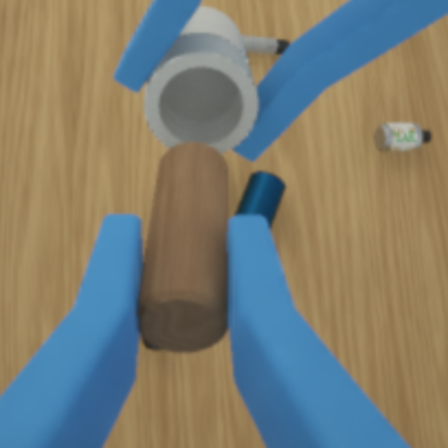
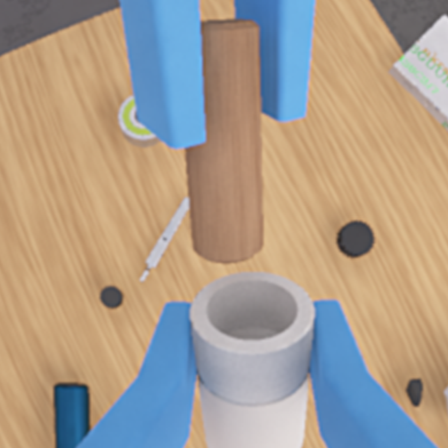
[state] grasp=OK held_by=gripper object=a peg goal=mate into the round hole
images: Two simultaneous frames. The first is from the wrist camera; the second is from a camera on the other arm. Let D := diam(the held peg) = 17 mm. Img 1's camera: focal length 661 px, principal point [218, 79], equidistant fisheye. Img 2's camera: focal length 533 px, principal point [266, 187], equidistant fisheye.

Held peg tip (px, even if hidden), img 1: [193, 168]
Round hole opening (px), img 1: [201, 106]
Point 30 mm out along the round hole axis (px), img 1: [203, 160]
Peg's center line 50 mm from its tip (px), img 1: [182, 317]
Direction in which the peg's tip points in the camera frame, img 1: [0.01, -0.43, 0.90]
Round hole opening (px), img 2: [252, 308]
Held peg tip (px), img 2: [228, 248]
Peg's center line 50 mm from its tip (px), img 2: [218, 33]
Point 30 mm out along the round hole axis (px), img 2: [250, 193]
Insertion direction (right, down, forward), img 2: [-0.01, 0.88, 0.48]
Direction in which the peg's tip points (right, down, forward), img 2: [0.02, 0.93, 0.37]
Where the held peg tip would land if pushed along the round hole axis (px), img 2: [229, 276]
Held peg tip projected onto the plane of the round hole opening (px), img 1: [193, 153]

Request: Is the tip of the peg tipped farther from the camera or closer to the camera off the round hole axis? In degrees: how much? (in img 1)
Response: Closer, 6°

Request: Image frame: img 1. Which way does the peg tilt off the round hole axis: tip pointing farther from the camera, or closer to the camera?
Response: Closer

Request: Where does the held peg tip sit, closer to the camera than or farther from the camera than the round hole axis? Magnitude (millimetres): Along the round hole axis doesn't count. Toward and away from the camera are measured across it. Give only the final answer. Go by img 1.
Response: Farther, 12.9 mm

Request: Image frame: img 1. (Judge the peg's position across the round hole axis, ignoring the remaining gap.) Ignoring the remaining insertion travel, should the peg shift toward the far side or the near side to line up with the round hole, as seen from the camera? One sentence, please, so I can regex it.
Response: It should shift toward the near side.

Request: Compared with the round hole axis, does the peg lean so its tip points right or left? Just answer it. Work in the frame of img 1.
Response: Right

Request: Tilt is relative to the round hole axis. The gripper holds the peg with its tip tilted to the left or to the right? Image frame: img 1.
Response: The tip is tilted to the right.
